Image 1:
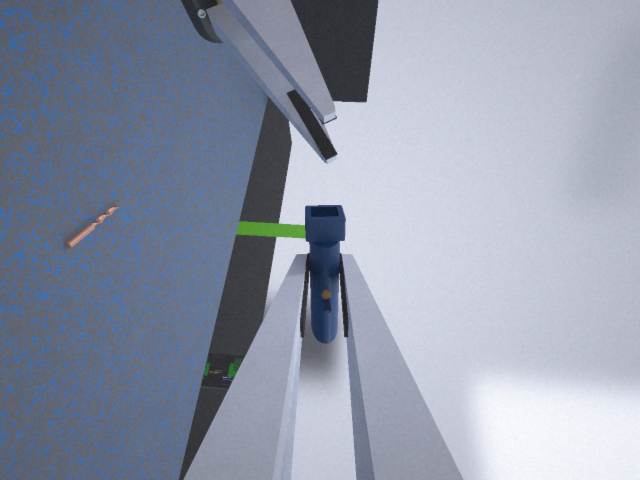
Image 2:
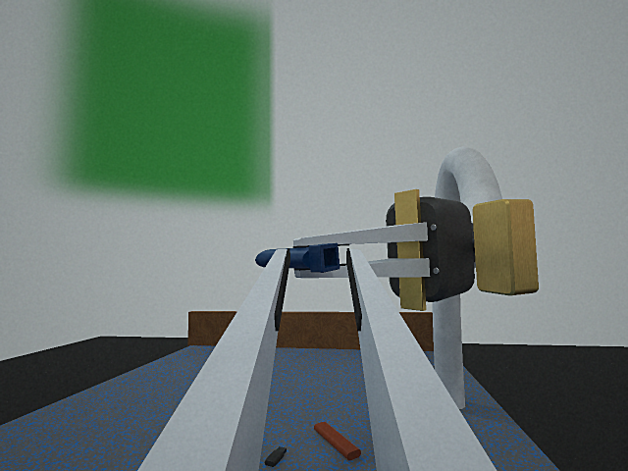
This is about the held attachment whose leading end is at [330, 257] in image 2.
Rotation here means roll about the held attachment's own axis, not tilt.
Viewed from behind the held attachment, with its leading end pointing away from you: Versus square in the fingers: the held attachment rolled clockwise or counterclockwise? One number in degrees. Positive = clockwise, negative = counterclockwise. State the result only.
+3.3
